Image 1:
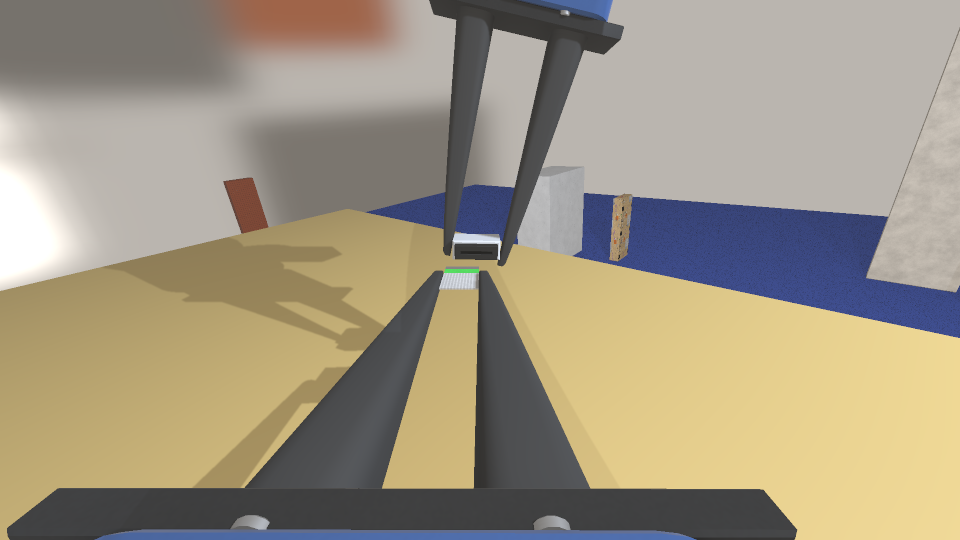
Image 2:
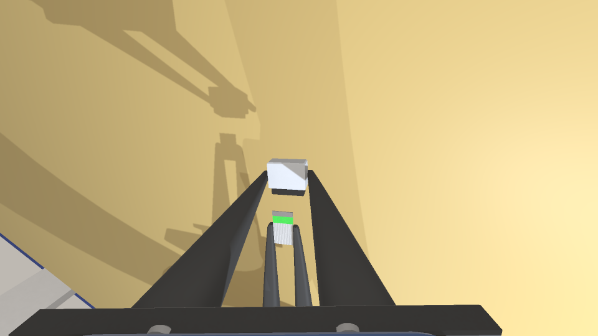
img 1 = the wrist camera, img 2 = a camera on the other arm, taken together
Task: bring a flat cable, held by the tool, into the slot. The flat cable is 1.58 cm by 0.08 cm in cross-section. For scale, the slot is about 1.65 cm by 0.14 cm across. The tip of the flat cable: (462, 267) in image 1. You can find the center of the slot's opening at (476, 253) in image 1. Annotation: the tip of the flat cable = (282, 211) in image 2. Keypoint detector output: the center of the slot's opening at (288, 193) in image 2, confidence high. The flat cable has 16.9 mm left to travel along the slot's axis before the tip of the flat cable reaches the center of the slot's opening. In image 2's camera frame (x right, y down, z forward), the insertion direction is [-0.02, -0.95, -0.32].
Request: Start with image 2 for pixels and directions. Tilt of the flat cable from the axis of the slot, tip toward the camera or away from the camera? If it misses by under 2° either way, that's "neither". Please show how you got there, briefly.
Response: Tip at (282, 211)
20 mm back along its center line: (283, 234)
If it were straight, that would be at (283, 234)
The difference has a component of 0.0 px toward the camera
At about 0.78 px/mm, that's 0.0 / 0.78 = 0.0 mm
Its back end leans asin(0.0 / 20) = 0° that way
Answer: neither

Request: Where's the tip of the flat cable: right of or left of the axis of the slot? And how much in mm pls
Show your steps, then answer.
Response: Tip at (282, 211), slot at (288, 193)
Gap along the axis ≈ 16.9 mm
Pushed straight in, it lands at (281, 191)
Its miss has a component of 7.5 px left
Scale that way ≈ 1.4 px/mm
Offset = 7.5 / 1.4 = 5.4 mm
Answer: left, 5.4 mm

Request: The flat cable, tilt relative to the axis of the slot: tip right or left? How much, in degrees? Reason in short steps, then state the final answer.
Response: Tip at (282, 211)
20 mm back along its center line: (283, 234)
If it were straight, that would be at (283, 234)
The difference has a component of 0.0 px right
At about 1.29 px/mm, that's 0.0 / 1.29 = 0.0 mm
Its back end leans asin(0.0 / 20) = 0° that way
Answer: 0°

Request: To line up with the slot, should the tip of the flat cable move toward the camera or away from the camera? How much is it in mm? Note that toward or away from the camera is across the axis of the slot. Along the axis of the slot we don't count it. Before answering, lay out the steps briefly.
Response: Image 2: tip at (282, 211), slot at (288, 193)
Image 1: tip at (462, 267), slot at (476, 253)
Let g be the gap along the axis, d the offset away from image 2's camera, and s the offset to the right in image 2
s ≈ -5.4 mm
In image 2 it looks 13.5 mm out along the axis: 0.91 g - 0.43 d - 0.01 s = 13.5
In image 1 it looks 7.1 mm out along the axis: 0.26 g + 0.94 d + 0.22 s = 7.1
Solving: g = 16.8 mm, d = 4.2 mm
Answer: toward, 4.2 mm
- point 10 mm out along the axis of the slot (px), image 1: (475, 258)
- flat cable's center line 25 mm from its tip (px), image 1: (459, 285)
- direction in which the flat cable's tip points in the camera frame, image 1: [0.00, -0.30, 0.95]
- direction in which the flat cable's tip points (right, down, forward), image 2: [-0.02, -0.95, -0.32]
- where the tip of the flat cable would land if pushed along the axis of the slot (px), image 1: (464, 257)

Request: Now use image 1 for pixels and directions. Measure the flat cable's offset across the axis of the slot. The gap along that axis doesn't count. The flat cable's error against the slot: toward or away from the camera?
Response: Away
